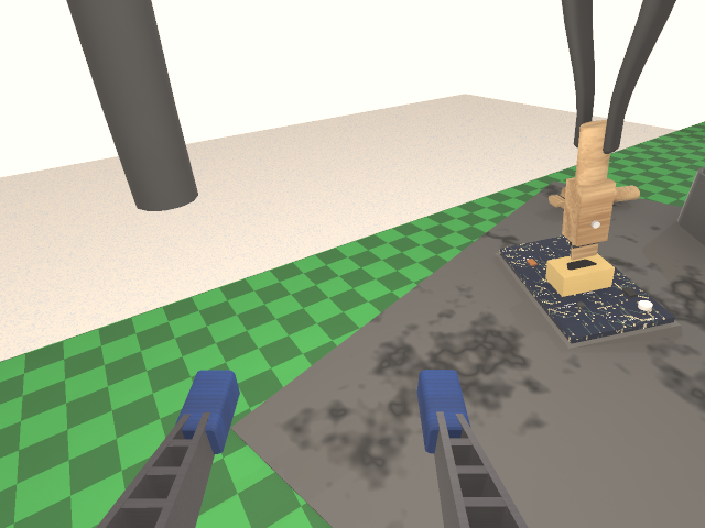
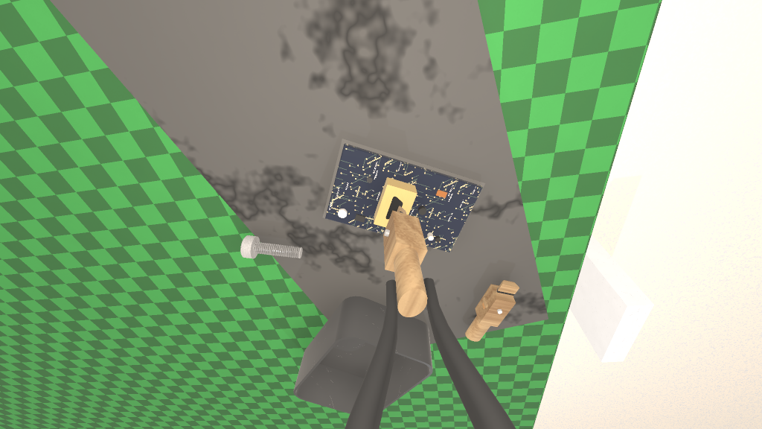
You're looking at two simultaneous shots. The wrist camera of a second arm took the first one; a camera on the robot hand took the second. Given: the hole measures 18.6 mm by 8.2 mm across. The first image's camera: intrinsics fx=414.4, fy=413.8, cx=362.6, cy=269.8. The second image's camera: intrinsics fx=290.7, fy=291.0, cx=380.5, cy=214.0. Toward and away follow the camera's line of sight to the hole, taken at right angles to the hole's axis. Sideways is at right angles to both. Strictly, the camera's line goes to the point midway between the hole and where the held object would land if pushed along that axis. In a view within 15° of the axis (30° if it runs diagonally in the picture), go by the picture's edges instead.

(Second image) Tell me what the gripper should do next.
Move the held object 2.5 mm to the left and 4.4 mm toward the viewer. Then push it straight in.
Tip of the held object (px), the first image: (581, 255)
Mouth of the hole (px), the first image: (579, 264)
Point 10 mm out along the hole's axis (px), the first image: (581, 250)
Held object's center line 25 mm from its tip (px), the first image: (585, 220)
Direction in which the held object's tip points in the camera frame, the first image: [0.17, 0.84, 0.52]
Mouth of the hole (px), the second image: (394, 209)
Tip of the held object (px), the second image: (399, 216)
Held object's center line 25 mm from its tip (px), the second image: (402, 235)
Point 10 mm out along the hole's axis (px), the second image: (395, 215)
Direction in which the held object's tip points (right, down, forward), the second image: [-0.02, -0.46, 0.89]
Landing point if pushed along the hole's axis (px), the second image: (398, 214)
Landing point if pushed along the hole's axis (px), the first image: (581, 259)
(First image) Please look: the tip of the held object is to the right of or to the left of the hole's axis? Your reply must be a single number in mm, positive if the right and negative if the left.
0.3
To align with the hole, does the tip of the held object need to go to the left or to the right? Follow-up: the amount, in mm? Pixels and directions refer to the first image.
Left, 0.3 mm
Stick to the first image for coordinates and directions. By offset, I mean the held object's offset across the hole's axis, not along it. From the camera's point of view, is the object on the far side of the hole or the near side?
The far side
